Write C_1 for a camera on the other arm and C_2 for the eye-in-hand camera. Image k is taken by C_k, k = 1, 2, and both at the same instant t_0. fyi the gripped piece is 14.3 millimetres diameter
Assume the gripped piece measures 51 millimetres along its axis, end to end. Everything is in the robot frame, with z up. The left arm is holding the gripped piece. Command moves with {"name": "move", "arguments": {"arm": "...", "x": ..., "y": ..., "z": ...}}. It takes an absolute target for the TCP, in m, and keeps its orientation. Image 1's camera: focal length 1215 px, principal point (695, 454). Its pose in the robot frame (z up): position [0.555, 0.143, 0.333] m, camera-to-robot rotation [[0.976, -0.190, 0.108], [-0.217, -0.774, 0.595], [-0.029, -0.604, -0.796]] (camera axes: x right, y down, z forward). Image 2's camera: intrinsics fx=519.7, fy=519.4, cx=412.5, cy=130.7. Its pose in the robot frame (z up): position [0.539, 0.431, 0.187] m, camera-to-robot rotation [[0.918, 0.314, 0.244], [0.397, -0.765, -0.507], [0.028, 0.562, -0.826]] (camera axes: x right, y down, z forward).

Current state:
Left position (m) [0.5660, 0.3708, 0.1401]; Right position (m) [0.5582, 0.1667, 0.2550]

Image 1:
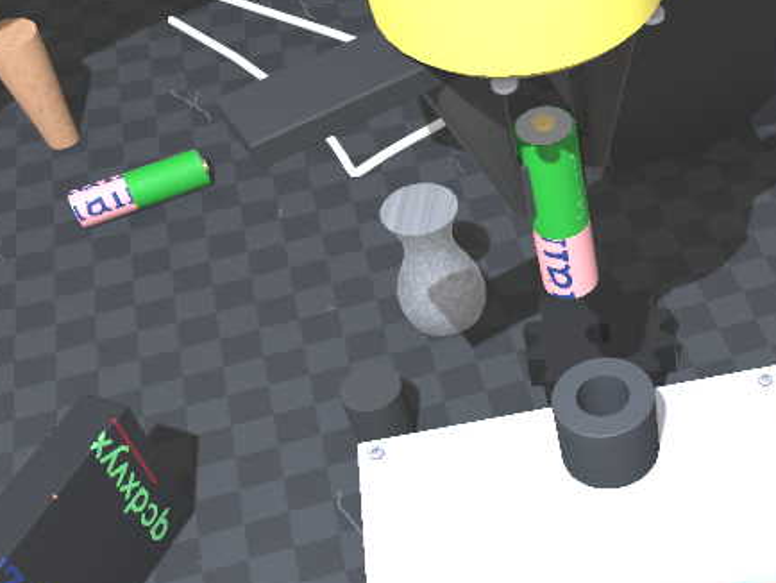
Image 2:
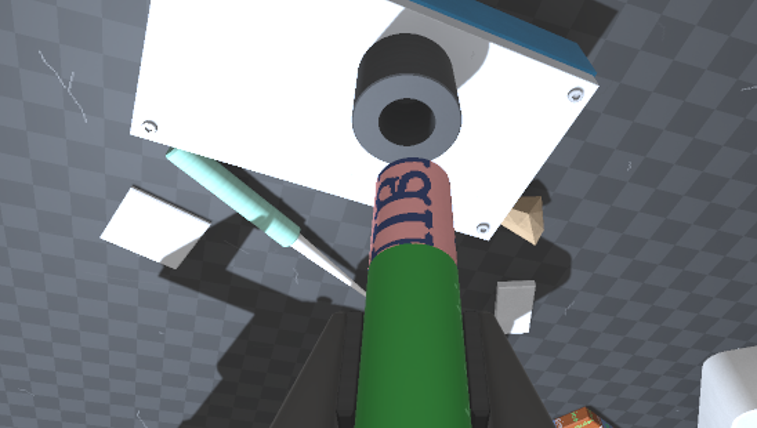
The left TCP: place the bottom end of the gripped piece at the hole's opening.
{"name": "move", "arguments": {"arm": "left", "x": 0.5694, "y": 0.3615, "z": 0.1032}}
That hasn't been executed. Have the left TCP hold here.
{"name": "move", "arguments": {"arm": "left", "x": 0.5660, "y": 0.3708, "z": 0.1401}}
